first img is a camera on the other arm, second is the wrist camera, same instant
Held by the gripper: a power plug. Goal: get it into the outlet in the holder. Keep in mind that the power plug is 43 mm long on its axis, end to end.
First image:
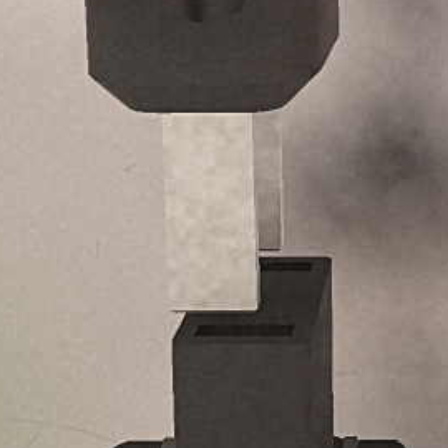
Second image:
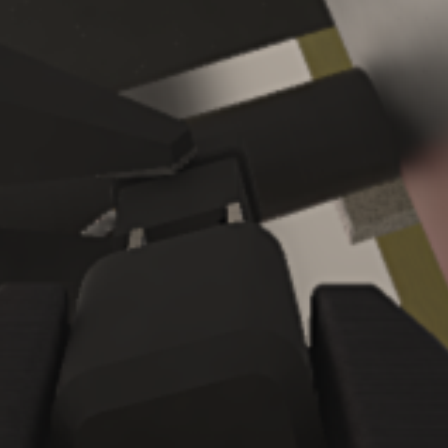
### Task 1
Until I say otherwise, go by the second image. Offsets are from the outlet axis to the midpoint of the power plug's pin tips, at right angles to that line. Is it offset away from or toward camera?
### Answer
Toward
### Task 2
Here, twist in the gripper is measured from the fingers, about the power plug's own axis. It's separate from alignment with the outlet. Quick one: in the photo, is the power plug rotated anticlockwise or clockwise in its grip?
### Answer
It's rotated anticlockwise in its grip.
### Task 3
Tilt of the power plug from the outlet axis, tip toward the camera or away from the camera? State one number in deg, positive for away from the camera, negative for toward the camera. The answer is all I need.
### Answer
0
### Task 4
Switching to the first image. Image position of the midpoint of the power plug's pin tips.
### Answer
(230, 278)
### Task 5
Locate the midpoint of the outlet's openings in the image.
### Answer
(258, 296)
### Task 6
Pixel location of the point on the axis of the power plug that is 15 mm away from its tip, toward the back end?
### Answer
(225, 89)
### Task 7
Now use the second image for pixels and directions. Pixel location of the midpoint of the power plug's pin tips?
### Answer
(191, 239)
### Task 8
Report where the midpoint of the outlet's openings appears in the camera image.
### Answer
(185, 257)
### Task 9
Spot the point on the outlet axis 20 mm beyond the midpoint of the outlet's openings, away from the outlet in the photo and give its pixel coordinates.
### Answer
(185, 340)
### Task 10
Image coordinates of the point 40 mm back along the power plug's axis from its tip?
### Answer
(188, 435)
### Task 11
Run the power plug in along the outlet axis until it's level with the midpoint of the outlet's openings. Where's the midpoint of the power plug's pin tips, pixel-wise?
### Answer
(191, 236)
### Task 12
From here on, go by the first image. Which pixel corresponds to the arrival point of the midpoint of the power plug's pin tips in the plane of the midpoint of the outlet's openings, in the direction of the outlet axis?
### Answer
(231, 289)
